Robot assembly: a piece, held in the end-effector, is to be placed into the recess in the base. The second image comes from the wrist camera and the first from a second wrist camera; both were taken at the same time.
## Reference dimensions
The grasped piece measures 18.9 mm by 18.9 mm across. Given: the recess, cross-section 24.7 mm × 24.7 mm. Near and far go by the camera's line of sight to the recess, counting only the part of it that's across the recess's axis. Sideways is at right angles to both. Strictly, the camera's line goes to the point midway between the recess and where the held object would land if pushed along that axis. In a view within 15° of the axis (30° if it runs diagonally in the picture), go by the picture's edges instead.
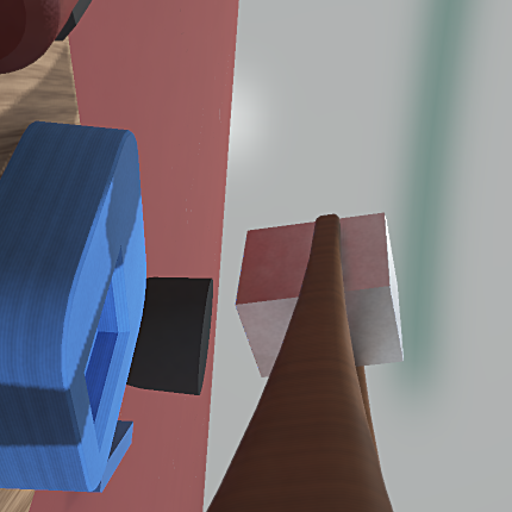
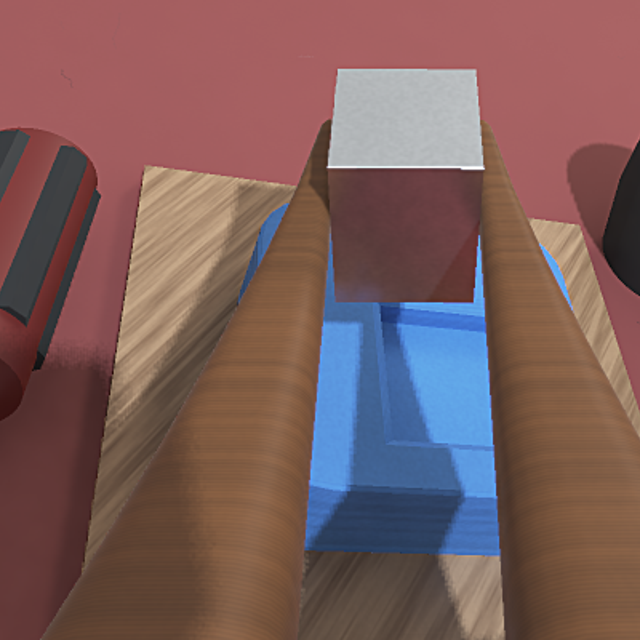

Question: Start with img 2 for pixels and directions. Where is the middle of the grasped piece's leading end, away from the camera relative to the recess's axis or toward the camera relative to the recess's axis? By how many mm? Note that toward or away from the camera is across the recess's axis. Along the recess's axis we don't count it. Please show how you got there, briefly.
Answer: Img 2: leading end at (405, 248), recess at (460, 367)
Img 1: leading end at (254, 302), recess at (110, 348)
Let g be the gap along the axis, d the offset away from img 2's camera, and s the offset to the right in img 2
s ≈ -15.9 mm
In img 2 it looks 9.7 mm out along the axis: 0.65 g + 0.76 d + 0.05 s = 9.7
In img 1 it looks 23.8 mm out along the axis: 0.98 g + 0.16 d + 0.08 s = 23.8
Solving: g = 27.1 mm, d = -9.4 mm
Answer: 9.4 mm toward
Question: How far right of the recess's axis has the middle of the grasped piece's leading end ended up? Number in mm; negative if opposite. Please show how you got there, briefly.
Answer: Leading end at (405, 248), recess at (460, 367)
Gap along the axis ≈ 27.1 mm
Pushed straight in, it lands at (353, 360)
Its miss has a component of 98.7 px left
Scale that way ≈ 6.23 px/mm
Offset = 98.7 / 6.23 = 15.8 mm
Answer: -15.8
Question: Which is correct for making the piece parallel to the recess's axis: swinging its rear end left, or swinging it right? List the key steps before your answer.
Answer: Leading end at (405, 248)
20 mm back along its center line: (405, 148)
If it were straight, that would be at (450, 150)
The difference has a component of 39.5 px left
At about 7.52 px/mm, that's 39.5 / 7.52 = 5.3 mm
Its rear end leans asin(5.3 / 20) = 15° that way, so its leading end points right
Answer: right
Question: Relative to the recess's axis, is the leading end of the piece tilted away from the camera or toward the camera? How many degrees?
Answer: 8° away
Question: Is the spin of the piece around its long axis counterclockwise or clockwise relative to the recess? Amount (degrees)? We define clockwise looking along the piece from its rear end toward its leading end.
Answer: 6° clockwise
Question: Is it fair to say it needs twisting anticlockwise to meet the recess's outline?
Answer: Yes
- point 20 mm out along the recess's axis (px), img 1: (213, 355)
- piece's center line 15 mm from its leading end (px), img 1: (334, 292)
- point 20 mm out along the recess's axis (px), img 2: (503, 291)
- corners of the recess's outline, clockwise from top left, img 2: (382, 298), (514, 312), (544, 442), (396, 432)
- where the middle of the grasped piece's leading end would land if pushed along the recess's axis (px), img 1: (101, 291)
